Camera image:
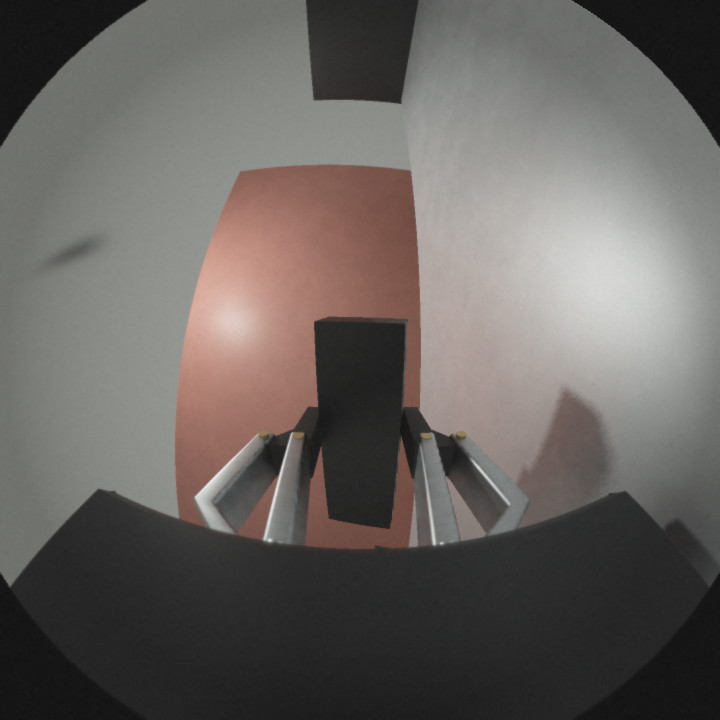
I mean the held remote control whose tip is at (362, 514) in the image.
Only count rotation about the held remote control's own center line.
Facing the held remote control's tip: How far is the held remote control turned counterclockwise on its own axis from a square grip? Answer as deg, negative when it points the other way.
12
